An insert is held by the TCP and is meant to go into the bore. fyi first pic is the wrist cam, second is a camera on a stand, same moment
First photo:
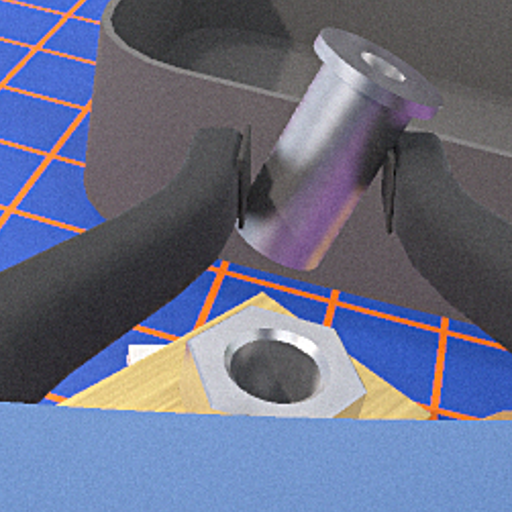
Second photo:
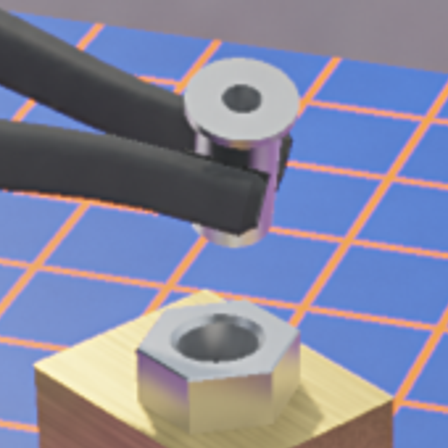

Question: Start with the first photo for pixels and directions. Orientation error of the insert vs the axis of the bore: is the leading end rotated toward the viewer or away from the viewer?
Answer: Toward
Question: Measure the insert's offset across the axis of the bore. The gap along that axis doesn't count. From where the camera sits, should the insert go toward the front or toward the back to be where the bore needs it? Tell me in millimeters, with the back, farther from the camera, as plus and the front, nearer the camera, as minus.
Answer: -2 mm
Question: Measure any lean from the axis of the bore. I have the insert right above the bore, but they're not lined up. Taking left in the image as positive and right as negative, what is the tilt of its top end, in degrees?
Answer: -16.7°
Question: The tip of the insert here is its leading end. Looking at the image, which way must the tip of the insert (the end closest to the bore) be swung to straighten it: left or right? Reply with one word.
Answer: right
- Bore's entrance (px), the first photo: (277, 364)
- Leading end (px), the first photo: (277, 238)
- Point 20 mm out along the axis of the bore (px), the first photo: (302, 266)
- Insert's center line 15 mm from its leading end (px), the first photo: (328, 155)
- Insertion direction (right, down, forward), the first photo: [-0.17, 0.84, 0.52]
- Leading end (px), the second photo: (231, 216)
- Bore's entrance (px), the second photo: (217, 338)
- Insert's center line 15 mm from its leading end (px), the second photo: (236, 158)
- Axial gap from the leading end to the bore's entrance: 22 mm
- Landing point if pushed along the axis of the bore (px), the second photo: (235, 326)
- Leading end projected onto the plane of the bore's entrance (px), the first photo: (250, 350)
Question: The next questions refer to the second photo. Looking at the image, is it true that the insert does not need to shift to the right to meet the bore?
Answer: Yes
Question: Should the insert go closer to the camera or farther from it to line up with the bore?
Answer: Closer
